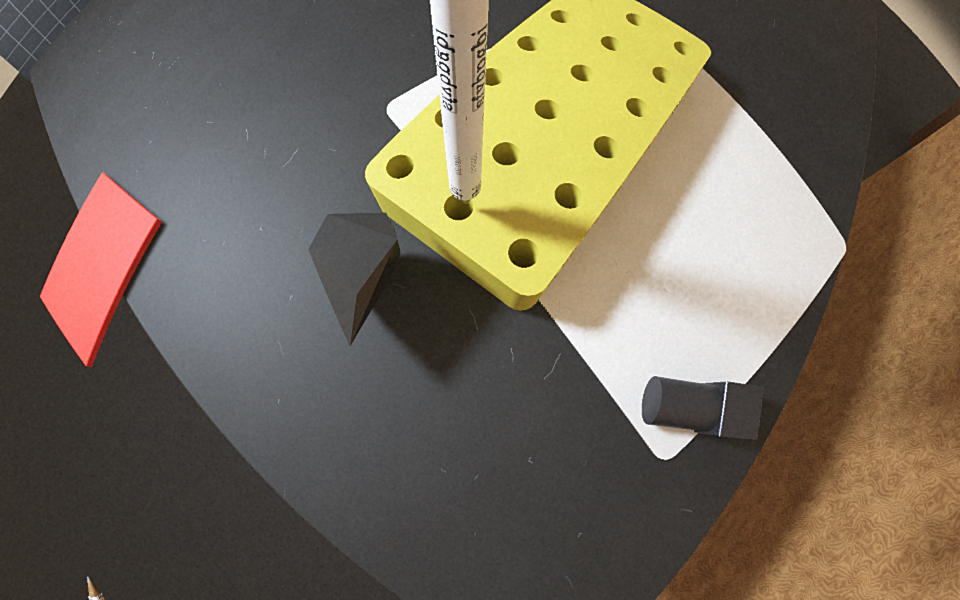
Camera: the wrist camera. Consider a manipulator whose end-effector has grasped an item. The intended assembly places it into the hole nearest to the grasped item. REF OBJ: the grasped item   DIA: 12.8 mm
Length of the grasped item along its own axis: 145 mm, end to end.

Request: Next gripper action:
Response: Move the item 3.4 mm left and 0.7 mm farther from the camera. Then guide it straight in.
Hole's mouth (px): [458, 206]
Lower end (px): [466, 202]
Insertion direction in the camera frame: [0.00, 0.21, 0.98]
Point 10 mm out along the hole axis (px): [457, 197]
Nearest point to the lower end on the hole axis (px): [458, 202]
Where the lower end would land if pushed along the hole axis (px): [466, 207]
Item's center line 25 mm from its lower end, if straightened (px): [464, 175]
